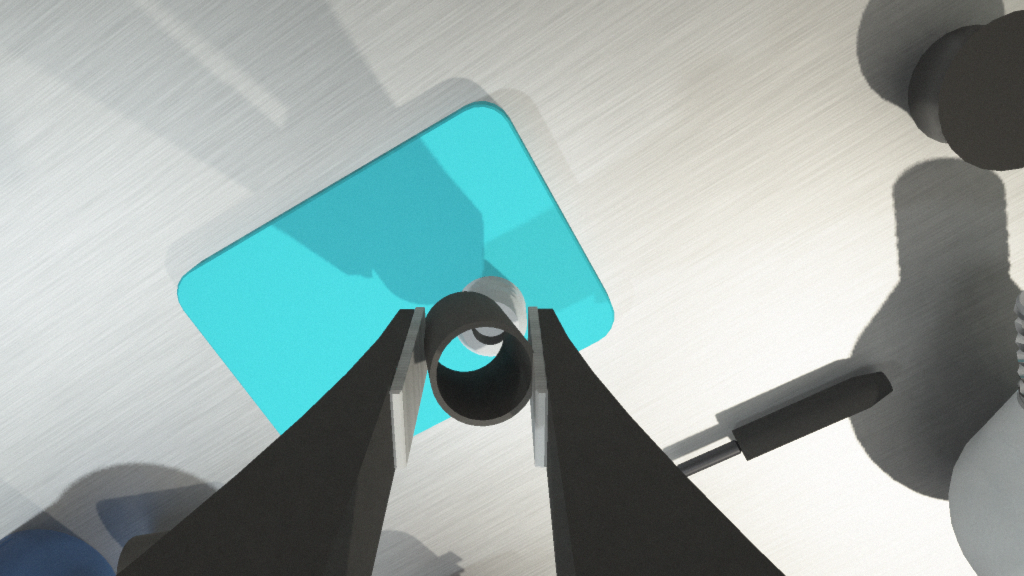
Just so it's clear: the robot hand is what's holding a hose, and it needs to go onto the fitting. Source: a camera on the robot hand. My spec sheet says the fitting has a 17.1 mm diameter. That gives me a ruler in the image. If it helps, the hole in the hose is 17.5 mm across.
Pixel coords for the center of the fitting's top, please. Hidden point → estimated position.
(490, 328)
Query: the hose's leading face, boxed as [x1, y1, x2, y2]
[422, 291, 508, 376]
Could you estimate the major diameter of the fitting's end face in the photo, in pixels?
58 px
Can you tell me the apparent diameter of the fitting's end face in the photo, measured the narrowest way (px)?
53 px
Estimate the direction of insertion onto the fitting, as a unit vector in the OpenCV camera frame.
[-0.01, -0.34, 0.94]
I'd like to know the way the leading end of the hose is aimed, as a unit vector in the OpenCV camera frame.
[-0.16, -0.16, 0.97]
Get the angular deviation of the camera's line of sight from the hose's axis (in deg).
14°
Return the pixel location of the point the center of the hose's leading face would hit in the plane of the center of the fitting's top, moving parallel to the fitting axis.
(466, 327)
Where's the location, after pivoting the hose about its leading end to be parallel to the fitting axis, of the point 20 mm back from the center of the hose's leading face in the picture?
(461, 373)
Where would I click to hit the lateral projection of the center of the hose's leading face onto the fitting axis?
(490, 334)
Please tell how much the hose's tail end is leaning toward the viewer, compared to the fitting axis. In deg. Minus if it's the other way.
11
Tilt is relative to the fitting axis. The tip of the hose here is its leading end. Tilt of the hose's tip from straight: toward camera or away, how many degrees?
Away, 11°
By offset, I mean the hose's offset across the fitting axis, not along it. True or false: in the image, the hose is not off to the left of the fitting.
False
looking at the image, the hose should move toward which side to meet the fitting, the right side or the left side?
the right side
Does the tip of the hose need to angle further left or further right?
Further right
